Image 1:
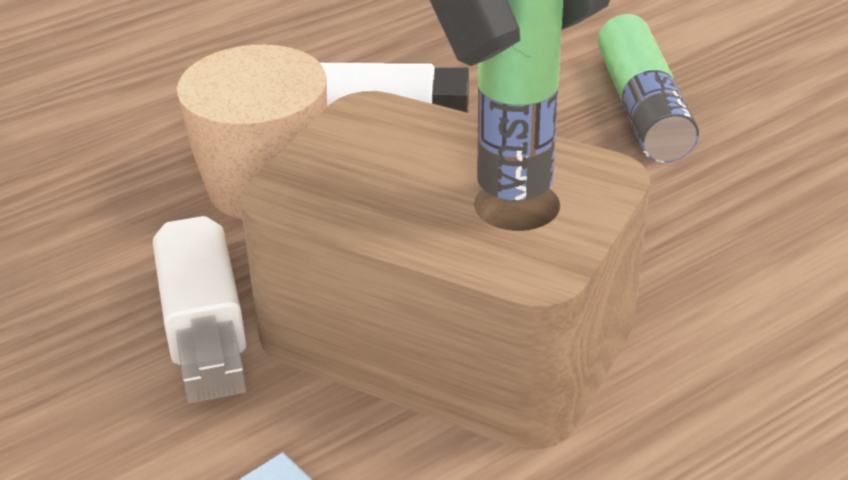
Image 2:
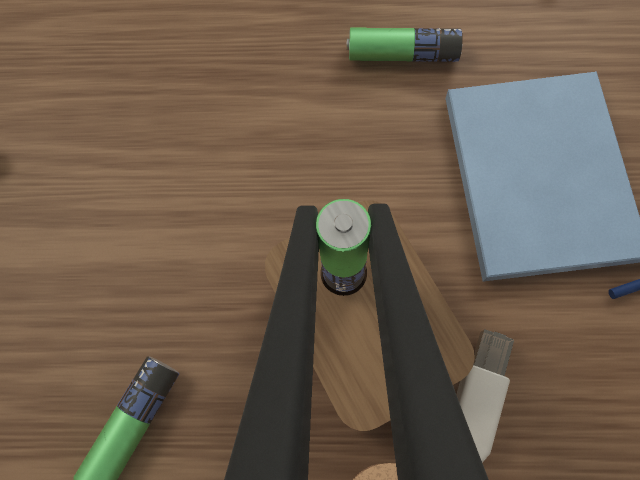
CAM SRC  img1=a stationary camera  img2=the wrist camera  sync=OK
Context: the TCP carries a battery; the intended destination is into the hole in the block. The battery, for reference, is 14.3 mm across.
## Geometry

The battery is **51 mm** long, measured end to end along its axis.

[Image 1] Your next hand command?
It's lined up and straight, so slide it straight in.
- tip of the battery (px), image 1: (514, 179)
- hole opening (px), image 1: (517, 204)
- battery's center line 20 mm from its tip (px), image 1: (517, 88)
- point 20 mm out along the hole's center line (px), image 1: (519, 116)
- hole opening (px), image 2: (343, 272)
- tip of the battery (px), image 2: (343, 271)
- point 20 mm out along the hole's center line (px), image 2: (343, 257)
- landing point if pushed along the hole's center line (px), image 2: (343, 275)
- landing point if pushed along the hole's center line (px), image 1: (514, 202)
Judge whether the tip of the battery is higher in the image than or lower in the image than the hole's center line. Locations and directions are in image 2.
lower
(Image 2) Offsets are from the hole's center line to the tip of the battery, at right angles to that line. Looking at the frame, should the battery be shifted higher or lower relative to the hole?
Higher
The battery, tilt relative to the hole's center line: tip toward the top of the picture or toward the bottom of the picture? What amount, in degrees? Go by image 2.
0°
